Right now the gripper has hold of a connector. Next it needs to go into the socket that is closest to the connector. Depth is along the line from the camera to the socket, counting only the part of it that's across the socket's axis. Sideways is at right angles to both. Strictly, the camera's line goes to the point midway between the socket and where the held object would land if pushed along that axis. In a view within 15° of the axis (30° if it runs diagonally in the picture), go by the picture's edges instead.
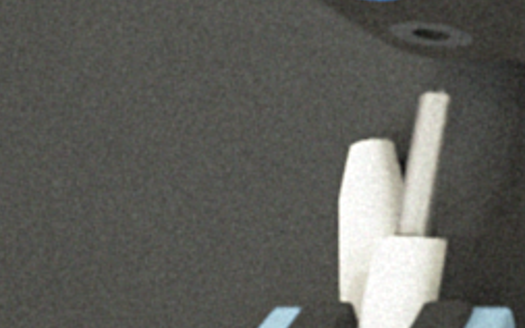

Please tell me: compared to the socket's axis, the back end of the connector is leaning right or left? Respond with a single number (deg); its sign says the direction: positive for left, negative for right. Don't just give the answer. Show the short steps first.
Tip at [438, 92]
20 mm back along its center line: [408, 258]
If it were straight, that would be at [401, 257]
The difference has a component of 6.8 px right
At about 9.19 px/mm, that's 6.8 / 9.19 = 0.7 mm
Its back end leans asin(0.7 / 20) = 2° that way, so its tip points left
Final answer: -2
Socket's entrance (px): [431, 34]
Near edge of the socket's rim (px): [432, 29]
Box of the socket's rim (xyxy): [411, 28, 450, 40]
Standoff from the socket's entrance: 7.9 mm
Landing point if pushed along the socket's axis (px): [451, 34]
